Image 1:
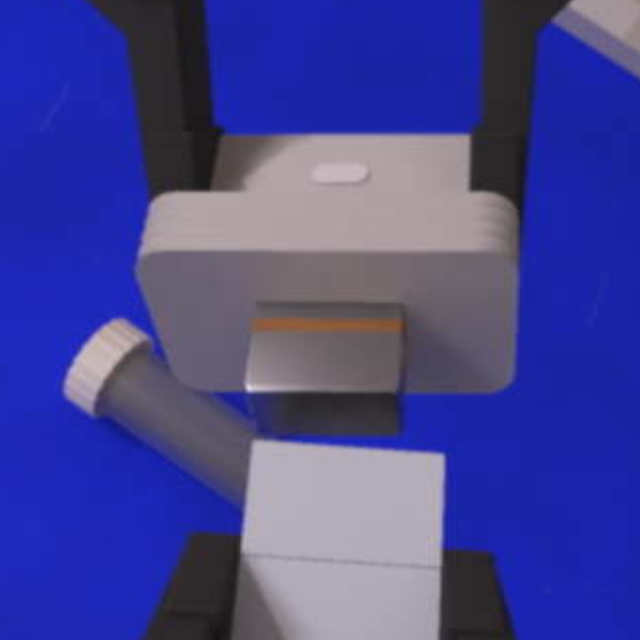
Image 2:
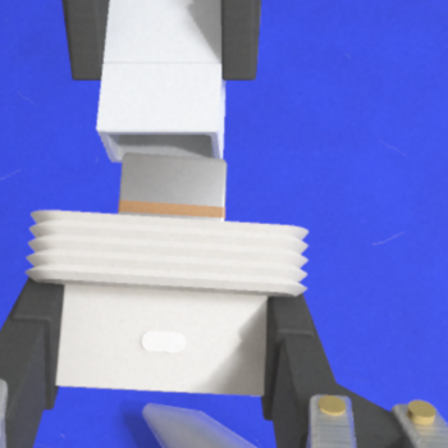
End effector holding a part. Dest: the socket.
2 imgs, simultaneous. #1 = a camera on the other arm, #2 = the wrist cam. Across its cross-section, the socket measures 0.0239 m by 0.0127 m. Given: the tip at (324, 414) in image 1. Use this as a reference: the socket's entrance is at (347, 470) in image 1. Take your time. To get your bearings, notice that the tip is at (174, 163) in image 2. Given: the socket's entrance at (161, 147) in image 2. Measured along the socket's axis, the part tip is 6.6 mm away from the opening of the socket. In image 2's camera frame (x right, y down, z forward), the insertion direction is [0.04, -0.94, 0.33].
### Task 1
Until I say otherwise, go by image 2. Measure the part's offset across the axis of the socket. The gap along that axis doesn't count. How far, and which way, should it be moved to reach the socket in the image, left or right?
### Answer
3.3 mm left
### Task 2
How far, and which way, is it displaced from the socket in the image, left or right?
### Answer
3.3 mm right
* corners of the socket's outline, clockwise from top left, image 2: (107, 135), (209, 135), (213, 160), (117, 159)
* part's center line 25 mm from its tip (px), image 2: (168, 271)
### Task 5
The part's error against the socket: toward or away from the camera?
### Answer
Toward
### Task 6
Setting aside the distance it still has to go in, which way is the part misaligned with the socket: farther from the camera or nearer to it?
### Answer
Nearer
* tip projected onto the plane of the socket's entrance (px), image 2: (176, 137)
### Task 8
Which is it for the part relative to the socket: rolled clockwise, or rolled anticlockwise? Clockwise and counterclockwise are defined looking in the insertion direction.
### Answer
clockwise
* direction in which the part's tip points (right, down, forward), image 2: [0.05, -0.98, 0.21]
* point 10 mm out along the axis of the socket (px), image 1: (351, 412)
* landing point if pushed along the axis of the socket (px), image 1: (321, 453)
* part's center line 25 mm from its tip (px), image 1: (338, 289)
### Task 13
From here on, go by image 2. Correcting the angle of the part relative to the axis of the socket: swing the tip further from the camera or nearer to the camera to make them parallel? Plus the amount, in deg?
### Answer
8 deg further
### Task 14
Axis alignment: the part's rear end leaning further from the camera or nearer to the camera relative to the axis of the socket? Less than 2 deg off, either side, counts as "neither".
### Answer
further
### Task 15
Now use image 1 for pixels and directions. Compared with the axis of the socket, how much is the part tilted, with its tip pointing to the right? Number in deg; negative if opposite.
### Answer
-1
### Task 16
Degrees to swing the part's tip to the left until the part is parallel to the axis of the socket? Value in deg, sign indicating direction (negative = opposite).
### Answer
-1
